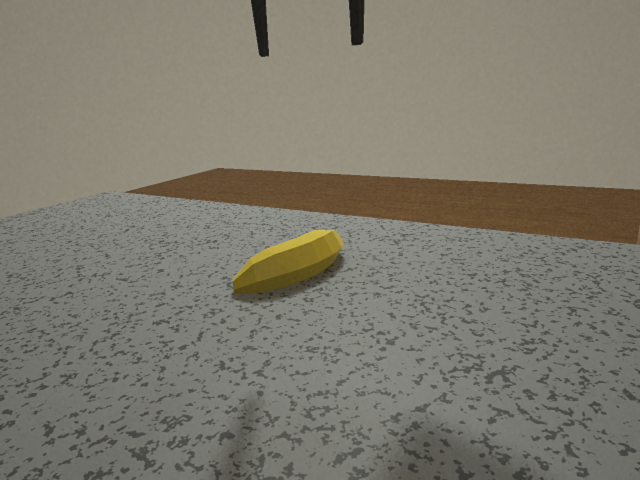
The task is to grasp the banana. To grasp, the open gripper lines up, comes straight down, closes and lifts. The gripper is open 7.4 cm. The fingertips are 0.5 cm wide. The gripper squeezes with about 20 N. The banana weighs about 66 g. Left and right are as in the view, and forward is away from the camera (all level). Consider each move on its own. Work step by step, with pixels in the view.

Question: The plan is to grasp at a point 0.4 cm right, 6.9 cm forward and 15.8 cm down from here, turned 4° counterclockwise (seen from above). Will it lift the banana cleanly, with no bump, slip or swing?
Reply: Open fingertips: [293, 244] and [361, 258]
Their height above the table: 1.0 cm
Way in: clear.
The fingers overlap it by 1.9 cm from their tips.
Width at the pads: 3.2 cm
Once gripped, the pads press on it about 10° from head-on.
Weight: about 66 g
Center of mass: [300, 257], 3.1 cm horizontally from the middle of where it's gripped
The pads can hold that.
Answer: Yes.

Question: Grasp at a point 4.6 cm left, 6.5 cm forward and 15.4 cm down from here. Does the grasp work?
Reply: Open fingertips: [241, 243] and [299, 258]
Their height above the table: 1.5 cm
Way in: a finger hits the banana at [302, 241].
Answer: No.

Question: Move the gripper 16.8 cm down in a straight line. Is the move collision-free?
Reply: Path of the gripper's tip: [306, 51] to [322, 295]
Height above the table: 16.8 cm to 0.0 cm
After 14.0 cm, a finger hits the banana at [285, 249].
Answer: No
